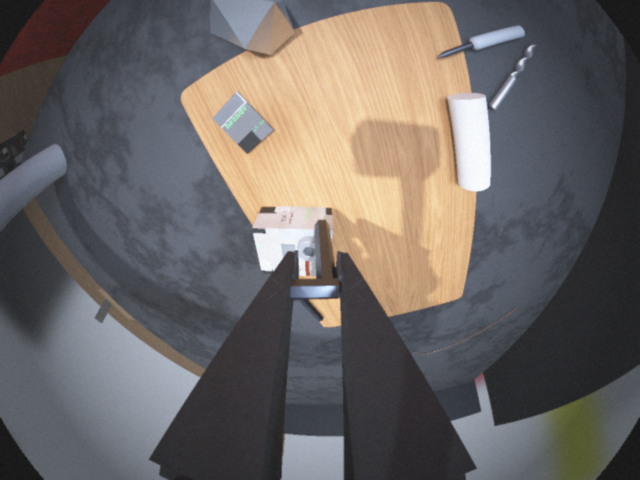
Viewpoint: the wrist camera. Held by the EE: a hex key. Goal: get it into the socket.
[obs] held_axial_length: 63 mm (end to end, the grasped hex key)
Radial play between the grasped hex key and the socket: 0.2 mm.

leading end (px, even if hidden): [321, 224]
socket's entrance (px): [309, 252]
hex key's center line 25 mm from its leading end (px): [323, 246]
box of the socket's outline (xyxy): [303, 247, 316, 256]
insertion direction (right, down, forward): [0.03, -0.65, 0.76]
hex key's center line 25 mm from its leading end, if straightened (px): [320, 250]
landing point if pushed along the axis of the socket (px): [321, 224]
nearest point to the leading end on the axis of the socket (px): [309, 252]
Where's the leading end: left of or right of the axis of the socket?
right
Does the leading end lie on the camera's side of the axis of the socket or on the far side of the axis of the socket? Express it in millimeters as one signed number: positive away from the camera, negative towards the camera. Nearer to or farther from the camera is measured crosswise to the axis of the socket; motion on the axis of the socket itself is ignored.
-26
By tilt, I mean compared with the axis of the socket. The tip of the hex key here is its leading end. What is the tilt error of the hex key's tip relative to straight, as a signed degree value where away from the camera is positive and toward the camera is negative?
+7°
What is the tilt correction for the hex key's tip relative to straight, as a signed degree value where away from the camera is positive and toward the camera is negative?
-7°
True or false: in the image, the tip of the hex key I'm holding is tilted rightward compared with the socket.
False
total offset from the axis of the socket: 27 mm
